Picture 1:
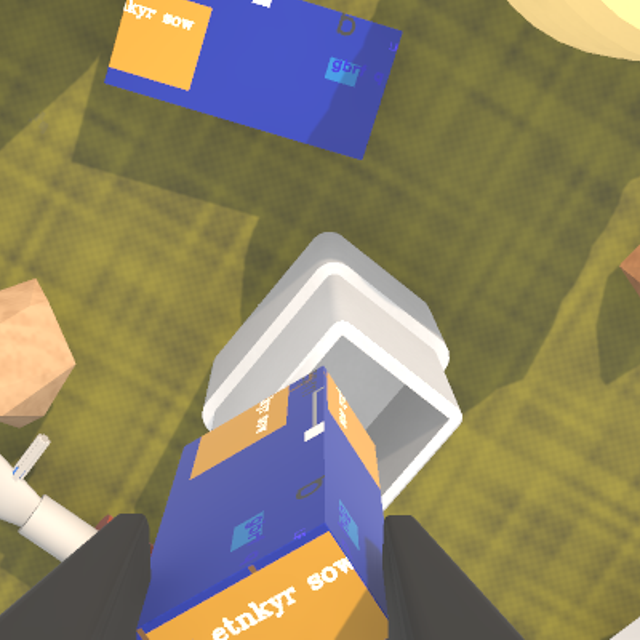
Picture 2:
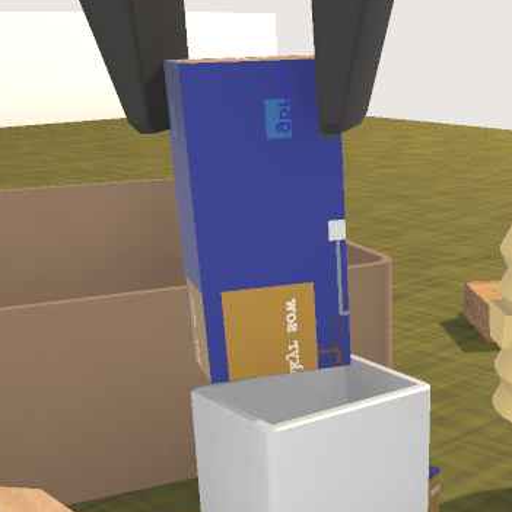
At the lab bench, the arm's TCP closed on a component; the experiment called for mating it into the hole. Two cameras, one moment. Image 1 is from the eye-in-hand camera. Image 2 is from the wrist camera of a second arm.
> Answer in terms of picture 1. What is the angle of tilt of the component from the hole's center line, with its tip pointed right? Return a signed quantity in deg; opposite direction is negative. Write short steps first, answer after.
Tip at [279, 445]
30 mm back along its center line: [269, 553]
If it were straight, that would be at [276, 552]
The difference has a component of 7.1 px left
At about 8.95 px/mm, that's 7.1 / 8.95 = 0.8 mm
Its back end leans asin(0.8 / 30) = 2° that way, so its tip points right
Answer: 2
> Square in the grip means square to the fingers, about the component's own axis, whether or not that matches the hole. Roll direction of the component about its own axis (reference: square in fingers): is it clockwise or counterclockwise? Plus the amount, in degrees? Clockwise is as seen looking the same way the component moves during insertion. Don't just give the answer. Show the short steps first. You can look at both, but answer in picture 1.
Across its tip, its midline runs from [210, 485] to [349, 405]
Square in the fingers, that would run from [197, 445] to [361, 445]
So it's rolled about 32° counterclockwise
Answer: counterclockwise, 32 degrees
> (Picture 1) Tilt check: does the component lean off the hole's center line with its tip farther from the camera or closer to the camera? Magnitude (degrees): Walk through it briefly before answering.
Tip at [279, 445]
30 mm back along its center line: [269, 553]
If it were straight, that would be at [276, 552]
The difference has a component of 1.3 px farther from the camera
At about 8.3 px/mm, that's 1.3 / 8.3 = 0.2 mm
Its back end leans asin(0.2 / 30) = 0° that way
Answer: 0 degrees
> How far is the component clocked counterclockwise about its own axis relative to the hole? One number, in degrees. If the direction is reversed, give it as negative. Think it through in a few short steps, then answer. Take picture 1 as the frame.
Across its tip, its midline runs from [210, 485] to [349, 405]
Matched to the hole, that would run from [228, 504] to [331, 385]
So it's rolled about 19° clockwise
Answer: -19
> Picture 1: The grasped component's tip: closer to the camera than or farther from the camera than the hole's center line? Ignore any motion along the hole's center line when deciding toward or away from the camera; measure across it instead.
closer
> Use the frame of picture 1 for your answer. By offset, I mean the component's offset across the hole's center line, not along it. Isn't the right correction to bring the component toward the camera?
No
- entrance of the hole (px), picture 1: [331, 452]
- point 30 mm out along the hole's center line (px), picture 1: [340, 558]
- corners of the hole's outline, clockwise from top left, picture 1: [342, 334], [449, 418], [320, 566], [213, 486]
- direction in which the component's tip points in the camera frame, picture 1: [0.03, -0.18, 0.98]
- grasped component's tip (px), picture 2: [271, 362]
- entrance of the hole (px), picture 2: [312, 387]
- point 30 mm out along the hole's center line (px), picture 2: [306, 196]
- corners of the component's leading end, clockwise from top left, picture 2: [194, 359], [325, 342], [351, 365], [211, 384]
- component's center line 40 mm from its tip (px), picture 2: [251, 100]
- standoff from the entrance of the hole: 3.0 mm
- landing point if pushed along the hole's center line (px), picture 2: [272, 379]
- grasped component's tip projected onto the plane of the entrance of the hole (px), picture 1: [279, 437]
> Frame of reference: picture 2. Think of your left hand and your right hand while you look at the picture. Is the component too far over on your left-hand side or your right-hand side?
It's too far over on the left-hand side.
